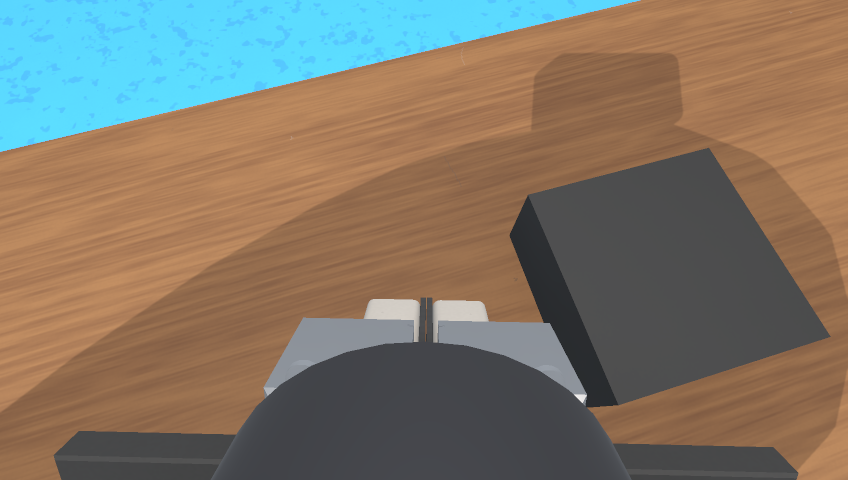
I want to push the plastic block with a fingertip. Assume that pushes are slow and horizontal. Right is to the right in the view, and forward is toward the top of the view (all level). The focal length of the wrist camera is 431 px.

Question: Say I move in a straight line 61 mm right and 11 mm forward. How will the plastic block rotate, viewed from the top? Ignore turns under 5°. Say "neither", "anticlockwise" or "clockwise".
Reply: anticlockwise

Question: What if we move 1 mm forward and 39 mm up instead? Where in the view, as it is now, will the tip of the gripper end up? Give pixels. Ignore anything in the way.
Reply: [426, 293]

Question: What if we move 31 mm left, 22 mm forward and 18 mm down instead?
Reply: [328, 277]

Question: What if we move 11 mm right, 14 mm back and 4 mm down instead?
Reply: [469, 395]

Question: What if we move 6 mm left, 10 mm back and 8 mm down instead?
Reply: [402, 377]
